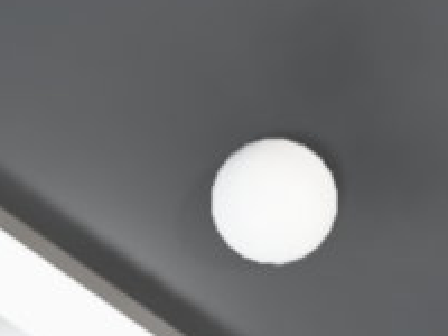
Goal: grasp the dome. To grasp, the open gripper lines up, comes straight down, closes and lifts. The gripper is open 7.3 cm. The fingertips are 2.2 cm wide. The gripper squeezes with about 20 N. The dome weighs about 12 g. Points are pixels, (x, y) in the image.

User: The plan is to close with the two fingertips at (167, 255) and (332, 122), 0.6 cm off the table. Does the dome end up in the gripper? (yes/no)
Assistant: yes
